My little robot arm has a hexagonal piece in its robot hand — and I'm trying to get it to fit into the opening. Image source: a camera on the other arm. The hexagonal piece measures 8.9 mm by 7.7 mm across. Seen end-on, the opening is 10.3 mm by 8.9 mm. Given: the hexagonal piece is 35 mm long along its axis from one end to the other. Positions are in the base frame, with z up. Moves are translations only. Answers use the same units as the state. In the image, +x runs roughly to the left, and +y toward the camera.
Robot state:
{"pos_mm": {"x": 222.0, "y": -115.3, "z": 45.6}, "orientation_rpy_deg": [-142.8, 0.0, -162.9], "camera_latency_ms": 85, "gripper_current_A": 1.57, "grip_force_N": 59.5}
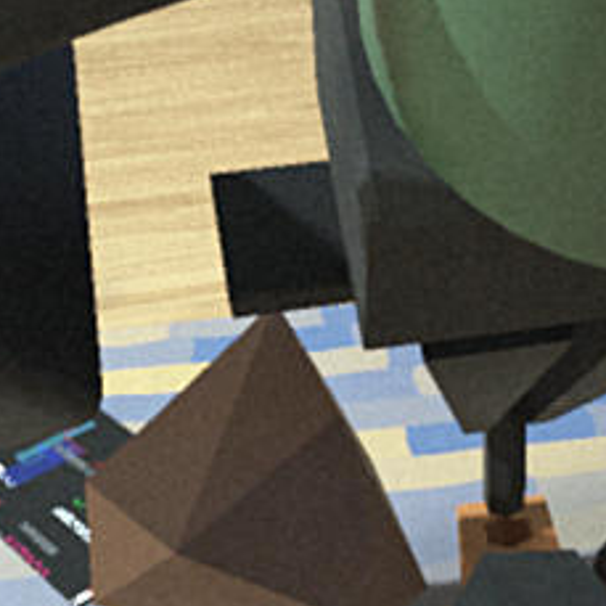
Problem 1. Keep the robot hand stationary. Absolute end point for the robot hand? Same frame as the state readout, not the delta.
{"x": 222.0, "y": -115.3, "z": 45.6}
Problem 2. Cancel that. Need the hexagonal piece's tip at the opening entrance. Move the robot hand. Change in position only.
{"x": -0.9, "y": 3.3, "z": -3.8}
